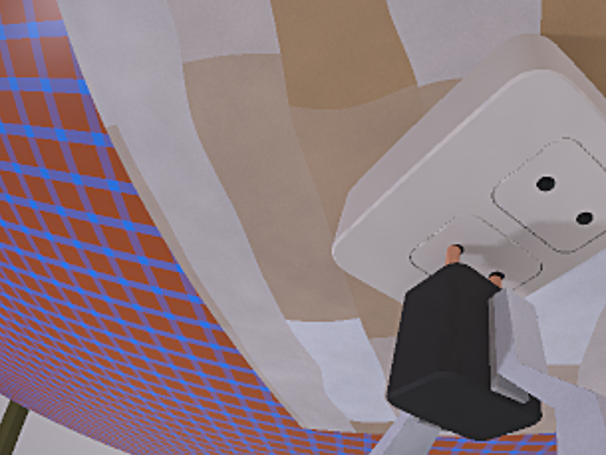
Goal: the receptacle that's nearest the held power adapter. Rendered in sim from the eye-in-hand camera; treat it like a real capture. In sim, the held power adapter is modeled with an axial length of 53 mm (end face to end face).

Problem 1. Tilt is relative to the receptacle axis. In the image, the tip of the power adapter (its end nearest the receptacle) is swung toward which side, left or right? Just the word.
right
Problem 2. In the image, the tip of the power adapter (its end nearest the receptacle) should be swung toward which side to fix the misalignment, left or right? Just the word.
left
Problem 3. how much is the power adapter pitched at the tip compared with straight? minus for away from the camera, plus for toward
-2°
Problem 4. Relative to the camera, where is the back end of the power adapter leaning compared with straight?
Toward the camera
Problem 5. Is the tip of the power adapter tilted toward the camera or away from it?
away
